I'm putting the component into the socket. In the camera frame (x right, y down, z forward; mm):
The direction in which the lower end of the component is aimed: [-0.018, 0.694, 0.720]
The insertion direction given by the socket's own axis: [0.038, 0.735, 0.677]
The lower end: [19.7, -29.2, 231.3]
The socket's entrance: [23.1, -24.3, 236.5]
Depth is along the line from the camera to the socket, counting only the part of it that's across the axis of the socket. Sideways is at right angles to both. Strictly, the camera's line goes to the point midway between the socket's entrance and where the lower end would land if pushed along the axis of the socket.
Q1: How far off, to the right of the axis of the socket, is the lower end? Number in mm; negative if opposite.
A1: -3

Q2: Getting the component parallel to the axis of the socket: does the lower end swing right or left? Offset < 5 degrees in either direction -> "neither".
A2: neither

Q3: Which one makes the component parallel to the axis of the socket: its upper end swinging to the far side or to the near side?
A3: far side

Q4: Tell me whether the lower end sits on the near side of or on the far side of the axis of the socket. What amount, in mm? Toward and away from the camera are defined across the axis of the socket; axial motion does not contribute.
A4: near side, 1 mm
